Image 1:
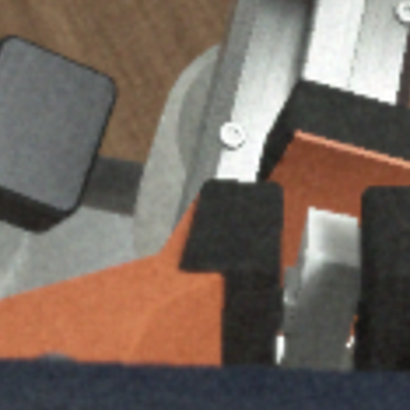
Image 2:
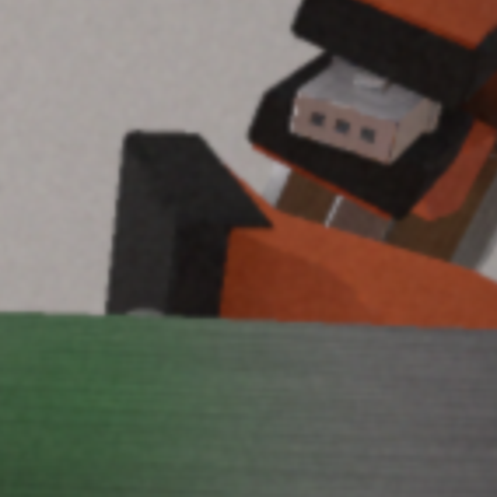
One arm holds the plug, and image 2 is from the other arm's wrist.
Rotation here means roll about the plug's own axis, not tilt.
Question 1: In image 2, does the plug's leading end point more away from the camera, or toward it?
toward
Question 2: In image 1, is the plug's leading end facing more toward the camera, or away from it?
away
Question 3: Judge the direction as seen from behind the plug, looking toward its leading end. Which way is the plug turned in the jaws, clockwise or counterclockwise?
clockwise
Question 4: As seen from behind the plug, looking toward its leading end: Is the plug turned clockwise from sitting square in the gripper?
yes
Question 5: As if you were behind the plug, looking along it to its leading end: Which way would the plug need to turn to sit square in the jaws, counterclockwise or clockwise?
counterclockwise
